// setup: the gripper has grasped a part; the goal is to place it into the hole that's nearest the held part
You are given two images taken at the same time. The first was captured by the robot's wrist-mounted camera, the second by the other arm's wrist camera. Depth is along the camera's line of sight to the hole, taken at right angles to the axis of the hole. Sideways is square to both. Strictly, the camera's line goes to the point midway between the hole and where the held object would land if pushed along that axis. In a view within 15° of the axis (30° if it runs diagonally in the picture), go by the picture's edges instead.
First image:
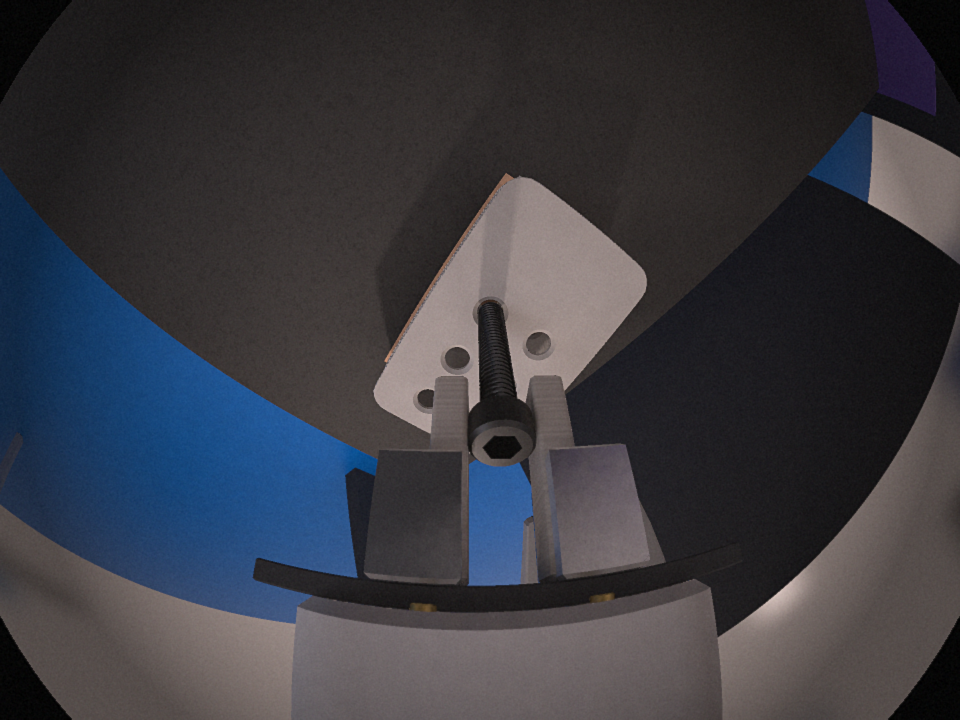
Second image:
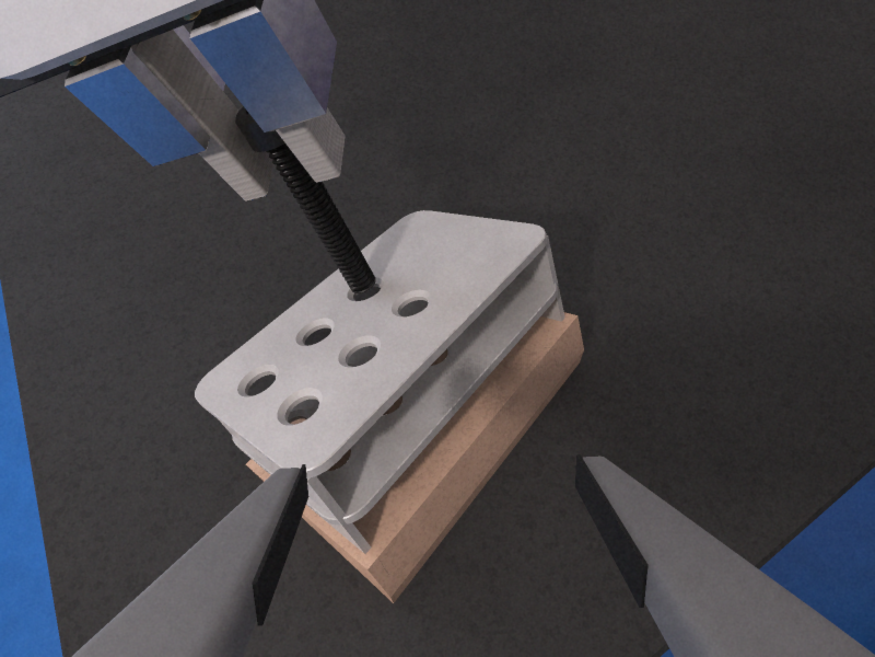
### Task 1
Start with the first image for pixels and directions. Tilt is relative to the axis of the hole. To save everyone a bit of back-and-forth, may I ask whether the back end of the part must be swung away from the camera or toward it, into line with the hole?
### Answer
Toward

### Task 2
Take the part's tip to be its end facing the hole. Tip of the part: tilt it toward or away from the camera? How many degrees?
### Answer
Away, 8°

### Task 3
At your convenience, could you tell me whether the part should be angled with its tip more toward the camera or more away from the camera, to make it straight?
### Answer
Away

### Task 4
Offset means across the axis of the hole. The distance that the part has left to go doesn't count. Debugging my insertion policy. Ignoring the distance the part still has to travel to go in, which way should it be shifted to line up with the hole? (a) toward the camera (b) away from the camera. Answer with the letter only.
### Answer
b

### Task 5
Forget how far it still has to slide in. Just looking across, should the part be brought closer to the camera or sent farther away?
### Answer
farther away
